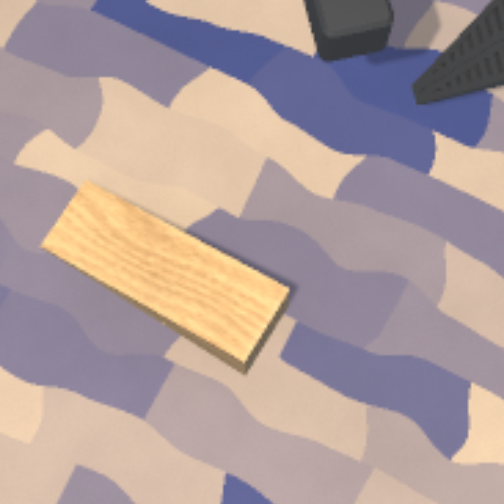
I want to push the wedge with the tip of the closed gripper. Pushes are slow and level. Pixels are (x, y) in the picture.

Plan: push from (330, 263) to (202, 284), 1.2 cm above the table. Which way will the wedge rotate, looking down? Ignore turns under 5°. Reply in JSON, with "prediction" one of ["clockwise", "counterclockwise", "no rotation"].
{"prediction": "clockwise"}
